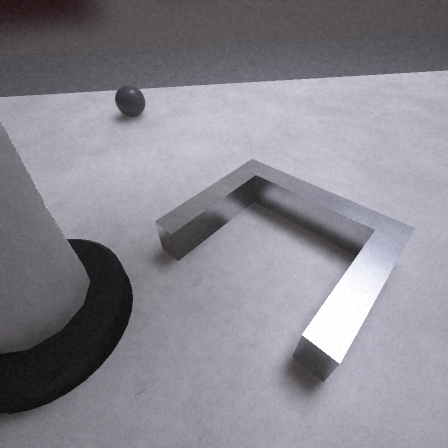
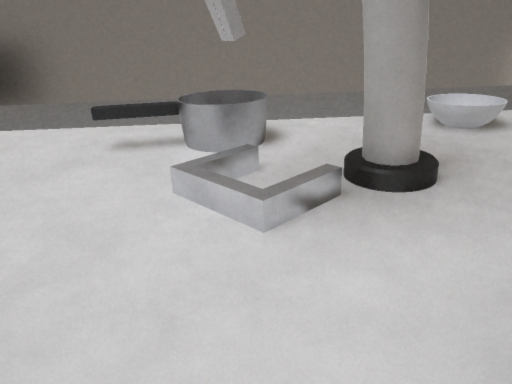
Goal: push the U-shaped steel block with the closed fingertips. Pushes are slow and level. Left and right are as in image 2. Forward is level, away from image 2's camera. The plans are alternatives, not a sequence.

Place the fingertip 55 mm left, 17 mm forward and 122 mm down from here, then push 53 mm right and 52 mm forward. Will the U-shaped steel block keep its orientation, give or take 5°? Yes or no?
No

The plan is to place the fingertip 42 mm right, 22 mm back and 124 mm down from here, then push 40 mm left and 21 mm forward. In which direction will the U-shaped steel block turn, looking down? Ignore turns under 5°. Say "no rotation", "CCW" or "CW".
CW

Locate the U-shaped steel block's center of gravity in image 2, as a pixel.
[244, 184]
